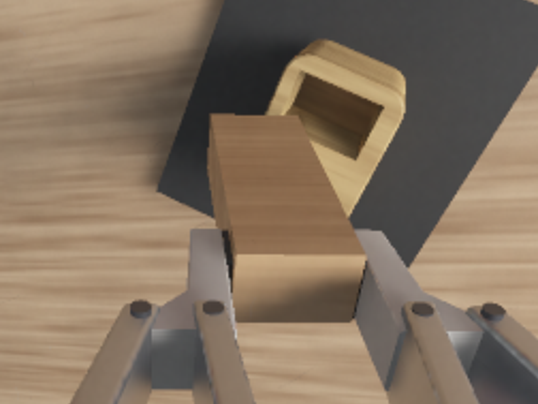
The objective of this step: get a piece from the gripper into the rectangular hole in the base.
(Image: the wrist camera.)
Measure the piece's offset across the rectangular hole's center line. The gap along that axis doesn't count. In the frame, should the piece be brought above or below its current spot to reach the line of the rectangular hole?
Above

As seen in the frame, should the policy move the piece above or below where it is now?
Above

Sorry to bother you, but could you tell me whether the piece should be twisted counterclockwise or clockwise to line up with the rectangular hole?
Clockwise

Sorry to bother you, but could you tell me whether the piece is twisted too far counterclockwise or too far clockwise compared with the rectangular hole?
Counterclockwise

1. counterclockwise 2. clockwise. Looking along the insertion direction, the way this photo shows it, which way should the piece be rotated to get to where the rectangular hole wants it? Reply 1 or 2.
2

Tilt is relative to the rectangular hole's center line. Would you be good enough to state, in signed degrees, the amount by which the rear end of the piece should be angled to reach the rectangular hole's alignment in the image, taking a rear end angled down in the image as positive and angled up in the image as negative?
-8°

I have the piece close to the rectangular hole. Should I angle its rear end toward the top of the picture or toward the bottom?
Top

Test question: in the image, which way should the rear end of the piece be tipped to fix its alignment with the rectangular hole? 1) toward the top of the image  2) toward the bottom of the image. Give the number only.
1

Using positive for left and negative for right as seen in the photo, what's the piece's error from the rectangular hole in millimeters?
+25.0 mm

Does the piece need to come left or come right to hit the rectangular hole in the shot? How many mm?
Right, 25.0 mm

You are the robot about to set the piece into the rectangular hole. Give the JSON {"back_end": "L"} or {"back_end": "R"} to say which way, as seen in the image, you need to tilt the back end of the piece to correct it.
{"back_end": "L"}

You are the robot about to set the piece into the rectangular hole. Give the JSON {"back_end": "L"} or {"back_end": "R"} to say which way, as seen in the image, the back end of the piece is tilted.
{"back_end": "R"}

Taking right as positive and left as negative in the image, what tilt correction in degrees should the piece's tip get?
19°
